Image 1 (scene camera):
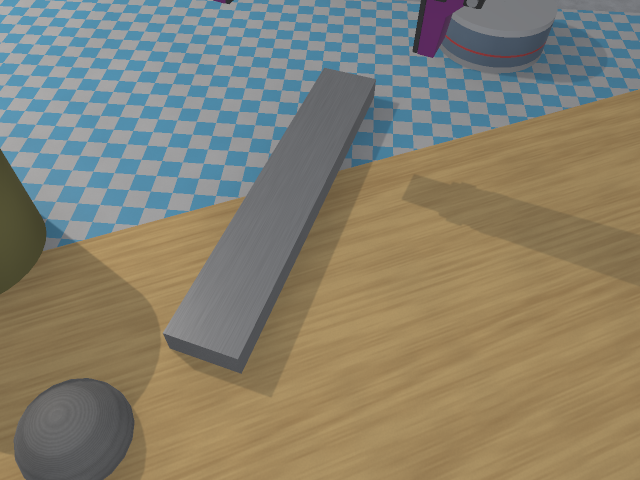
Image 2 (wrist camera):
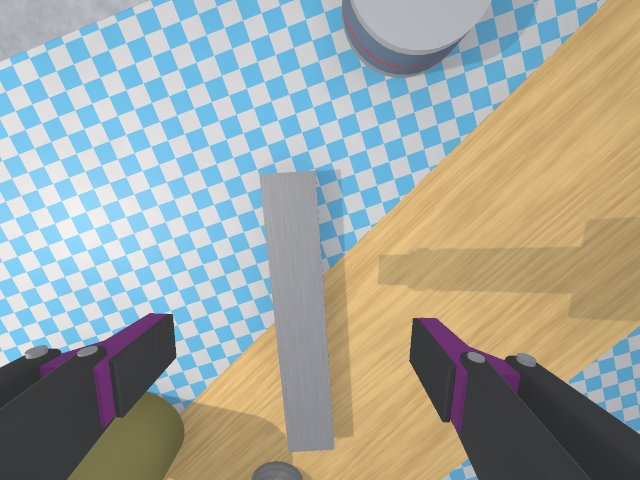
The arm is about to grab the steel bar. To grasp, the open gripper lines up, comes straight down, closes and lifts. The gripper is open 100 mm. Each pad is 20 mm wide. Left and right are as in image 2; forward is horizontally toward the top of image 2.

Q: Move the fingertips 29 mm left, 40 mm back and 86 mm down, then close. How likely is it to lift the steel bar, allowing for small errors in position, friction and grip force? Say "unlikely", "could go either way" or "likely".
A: likely
